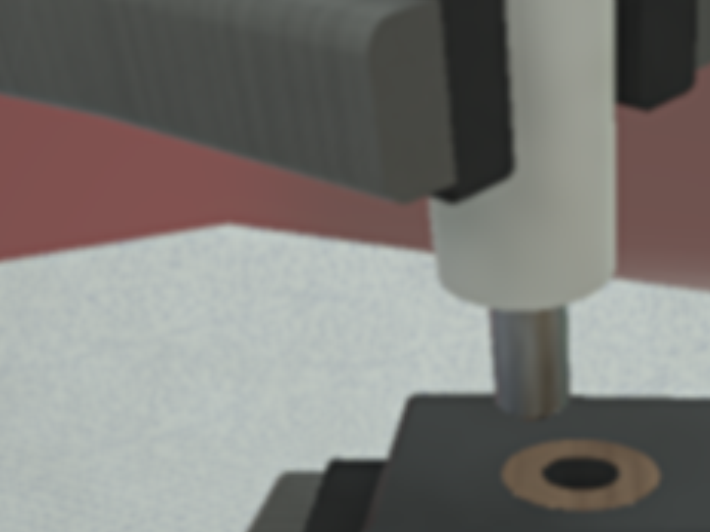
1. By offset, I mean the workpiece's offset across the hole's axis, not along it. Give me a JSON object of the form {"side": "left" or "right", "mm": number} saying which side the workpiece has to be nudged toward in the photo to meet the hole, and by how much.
{"side": "right", "mm": 3.5}
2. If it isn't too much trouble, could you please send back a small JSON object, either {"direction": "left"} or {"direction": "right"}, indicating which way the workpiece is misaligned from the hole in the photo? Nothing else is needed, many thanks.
{"direction": "left"}
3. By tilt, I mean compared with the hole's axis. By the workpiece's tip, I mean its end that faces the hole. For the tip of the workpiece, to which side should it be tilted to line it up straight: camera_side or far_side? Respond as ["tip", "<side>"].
["tip", "camera_side"]
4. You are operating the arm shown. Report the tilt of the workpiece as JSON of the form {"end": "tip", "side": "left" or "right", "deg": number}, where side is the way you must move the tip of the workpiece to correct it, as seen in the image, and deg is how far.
{"end": "tip", "side": "left", "deg": 2}
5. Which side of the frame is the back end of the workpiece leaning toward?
Left
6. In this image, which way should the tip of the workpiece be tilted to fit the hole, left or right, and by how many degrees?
Left, 2 degrees
